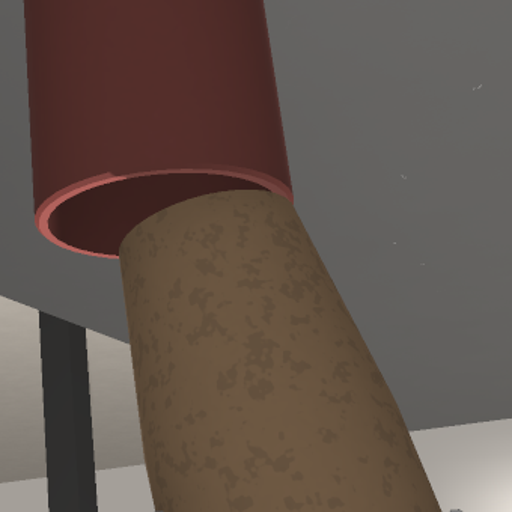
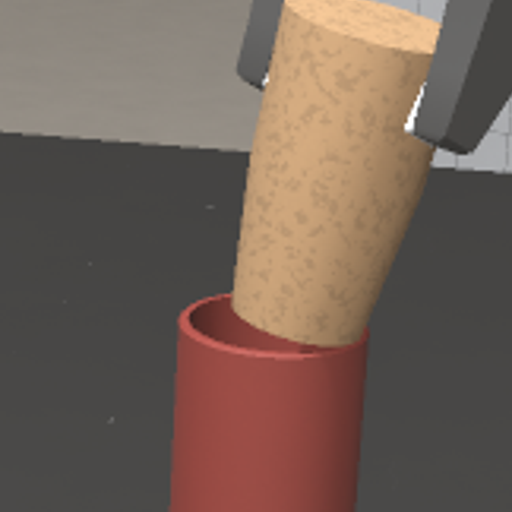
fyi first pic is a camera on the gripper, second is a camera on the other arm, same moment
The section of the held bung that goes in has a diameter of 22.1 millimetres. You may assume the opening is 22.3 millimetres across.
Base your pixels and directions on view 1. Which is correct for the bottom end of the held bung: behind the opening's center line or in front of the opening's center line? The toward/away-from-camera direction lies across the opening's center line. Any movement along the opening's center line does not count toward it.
behind
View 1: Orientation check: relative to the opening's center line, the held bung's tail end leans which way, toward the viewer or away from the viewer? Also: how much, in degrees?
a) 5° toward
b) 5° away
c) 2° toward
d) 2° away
a
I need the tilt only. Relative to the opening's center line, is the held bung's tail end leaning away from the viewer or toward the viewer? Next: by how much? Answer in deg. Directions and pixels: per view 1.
toward, 5°
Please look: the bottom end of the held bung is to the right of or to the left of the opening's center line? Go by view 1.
right
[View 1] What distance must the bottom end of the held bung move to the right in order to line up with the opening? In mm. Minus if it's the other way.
-4.0
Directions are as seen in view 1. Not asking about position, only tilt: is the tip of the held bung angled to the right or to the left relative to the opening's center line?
left
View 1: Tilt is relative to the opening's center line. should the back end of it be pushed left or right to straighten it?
left
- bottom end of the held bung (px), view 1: (206, 235)
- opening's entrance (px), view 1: (162, 218)
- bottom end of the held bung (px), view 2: (296, 318)
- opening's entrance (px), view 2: (274, 322)
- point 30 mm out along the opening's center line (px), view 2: (287, 97)
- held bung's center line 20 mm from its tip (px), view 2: (335, 173)
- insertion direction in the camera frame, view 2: [-0.04, 0.94, 0.35]
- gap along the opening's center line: 1.8 mm
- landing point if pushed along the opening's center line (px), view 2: (295, 331)
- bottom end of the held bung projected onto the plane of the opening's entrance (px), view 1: (204, 218)
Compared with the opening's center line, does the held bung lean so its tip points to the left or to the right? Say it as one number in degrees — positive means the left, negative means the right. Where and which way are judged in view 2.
11
